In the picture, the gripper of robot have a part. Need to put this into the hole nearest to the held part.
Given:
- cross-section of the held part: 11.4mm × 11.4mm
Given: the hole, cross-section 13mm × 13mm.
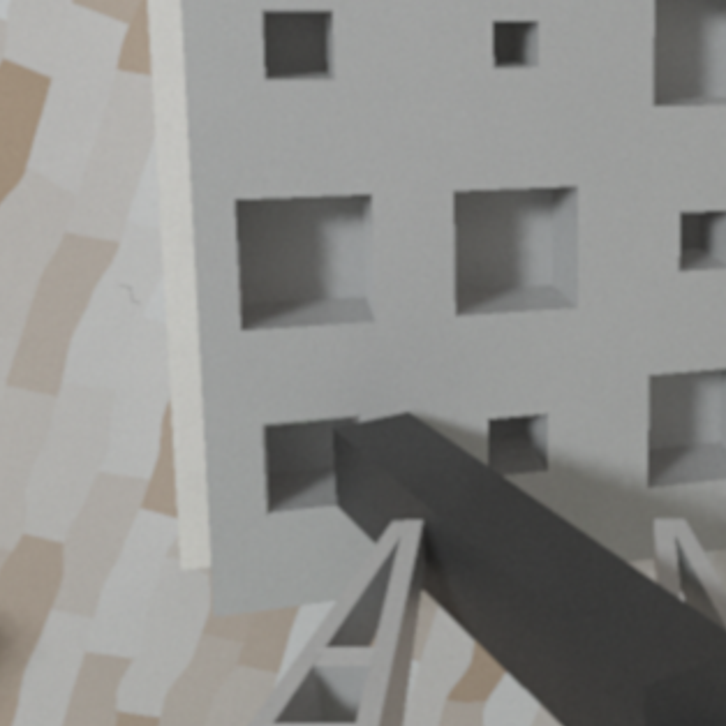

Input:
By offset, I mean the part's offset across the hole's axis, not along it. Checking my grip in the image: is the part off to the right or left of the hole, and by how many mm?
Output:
Right, 8 mm

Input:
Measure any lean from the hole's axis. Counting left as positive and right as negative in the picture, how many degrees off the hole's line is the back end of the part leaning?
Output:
-17°

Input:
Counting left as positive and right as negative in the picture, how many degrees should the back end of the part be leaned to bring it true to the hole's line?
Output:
17°

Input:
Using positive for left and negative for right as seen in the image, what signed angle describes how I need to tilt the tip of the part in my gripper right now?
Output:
-17°
